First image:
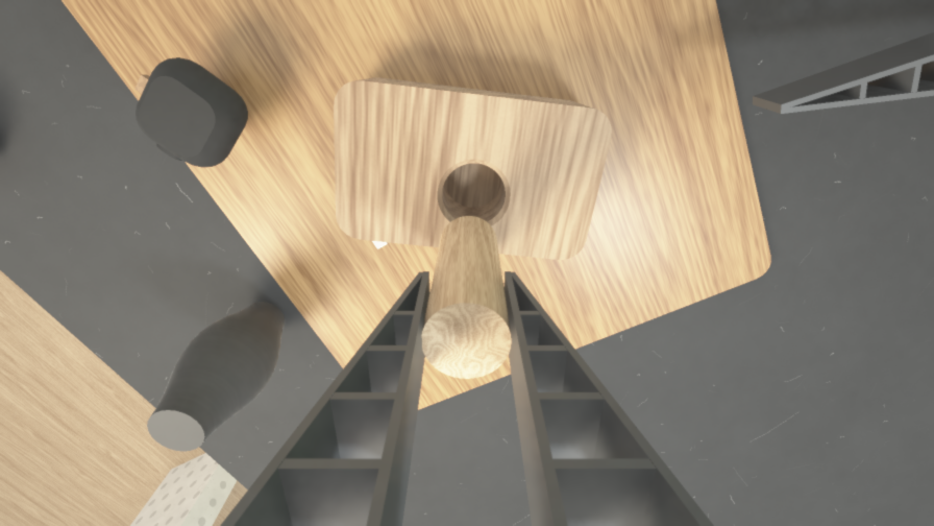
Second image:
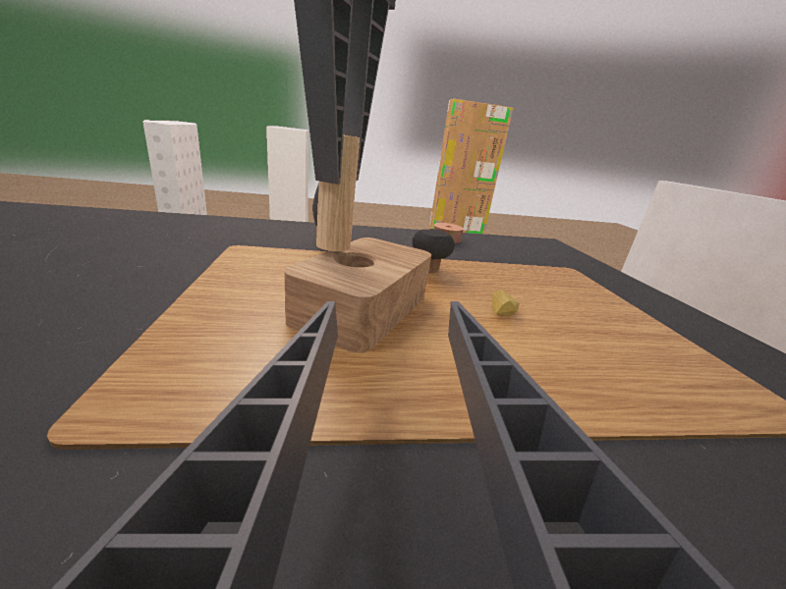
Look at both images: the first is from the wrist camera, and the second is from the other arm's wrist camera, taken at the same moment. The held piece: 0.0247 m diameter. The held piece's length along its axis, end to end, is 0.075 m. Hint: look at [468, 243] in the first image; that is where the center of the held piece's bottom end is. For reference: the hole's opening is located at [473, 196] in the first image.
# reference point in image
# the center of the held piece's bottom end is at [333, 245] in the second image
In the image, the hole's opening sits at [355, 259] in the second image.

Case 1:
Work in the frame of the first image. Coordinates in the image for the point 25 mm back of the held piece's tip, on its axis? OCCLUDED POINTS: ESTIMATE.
[468, 267]
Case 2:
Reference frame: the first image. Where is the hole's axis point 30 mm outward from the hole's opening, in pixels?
[475, 219]
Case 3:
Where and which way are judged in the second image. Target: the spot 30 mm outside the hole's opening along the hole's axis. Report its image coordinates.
[358, 218]
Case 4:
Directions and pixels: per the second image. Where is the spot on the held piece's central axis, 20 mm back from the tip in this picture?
[335, 218]
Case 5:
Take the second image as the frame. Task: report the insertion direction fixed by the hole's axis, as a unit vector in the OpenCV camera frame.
[-0.11, 0.90, 0.42]
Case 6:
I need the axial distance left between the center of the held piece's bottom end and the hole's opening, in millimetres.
6
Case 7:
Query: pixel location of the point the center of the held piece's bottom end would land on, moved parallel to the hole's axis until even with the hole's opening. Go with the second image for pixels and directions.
[333, 253]
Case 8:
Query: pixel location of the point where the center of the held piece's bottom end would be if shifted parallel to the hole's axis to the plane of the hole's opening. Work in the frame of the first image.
[468, 238]
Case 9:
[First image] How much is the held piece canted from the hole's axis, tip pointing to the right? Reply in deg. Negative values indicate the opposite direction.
+1
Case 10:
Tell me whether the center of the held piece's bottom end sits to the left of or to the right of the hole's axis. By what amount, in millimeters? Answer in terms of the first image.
3 mm left
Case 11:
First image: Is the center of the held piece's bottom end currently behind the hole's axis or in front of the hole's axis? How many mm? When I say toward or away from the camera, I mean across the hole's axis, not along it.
19 mm behind
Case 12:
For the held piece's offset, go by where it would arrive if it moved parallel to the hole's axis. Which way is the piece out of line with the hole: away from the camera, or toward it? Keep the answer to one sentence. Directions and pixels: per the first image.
It is out of line away from the camera.
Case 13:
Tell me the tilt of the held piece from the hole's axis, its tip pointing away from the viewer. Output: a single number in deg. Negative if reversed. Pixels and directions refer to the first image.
+1
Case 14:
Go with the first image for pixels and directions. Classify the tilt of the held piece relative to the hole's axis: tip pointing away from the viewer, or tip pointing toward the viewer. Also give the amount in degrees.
1° away
